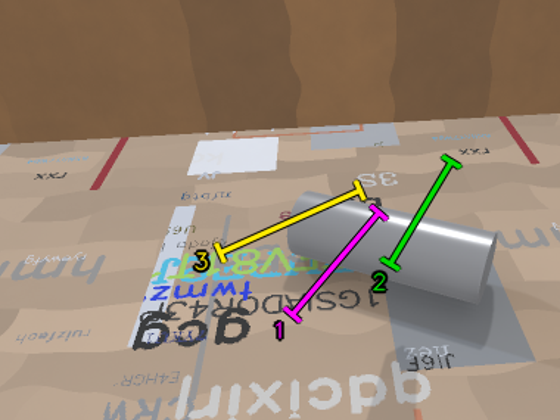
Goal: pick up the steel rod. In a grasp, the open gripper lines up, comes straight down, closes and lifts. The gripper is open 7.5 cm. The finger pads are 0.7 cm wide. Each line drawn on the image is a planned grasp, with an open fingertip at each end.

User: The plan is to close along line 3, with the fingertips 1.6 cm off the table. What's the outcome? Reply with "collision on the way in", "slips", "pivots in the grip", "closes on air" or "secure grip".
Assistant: slips
